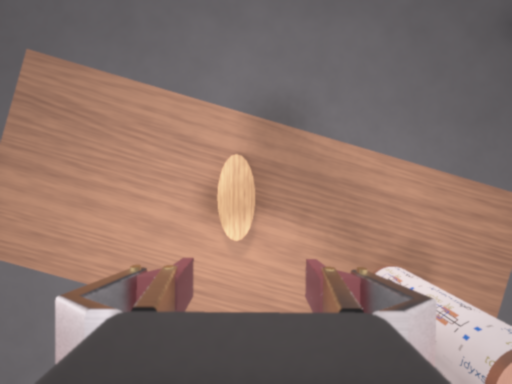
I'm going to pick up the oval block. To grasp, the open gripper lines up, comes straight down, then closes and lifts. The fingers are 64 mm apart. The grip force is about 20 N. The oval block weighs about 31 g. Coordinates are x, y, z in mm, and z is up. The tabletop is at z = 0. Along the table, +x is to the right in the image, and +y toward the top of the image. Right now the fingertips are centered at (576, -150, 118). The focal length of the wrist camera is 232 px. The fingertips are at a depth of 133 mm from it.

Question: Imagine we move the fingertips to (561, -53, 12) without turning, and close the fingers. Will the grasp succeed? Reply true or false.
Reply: false

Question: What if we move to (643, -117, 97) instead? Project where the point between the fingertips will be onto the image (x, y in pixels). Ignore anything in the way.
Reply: (350, 216)

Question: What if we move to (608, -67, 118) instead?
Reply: (304, 132)
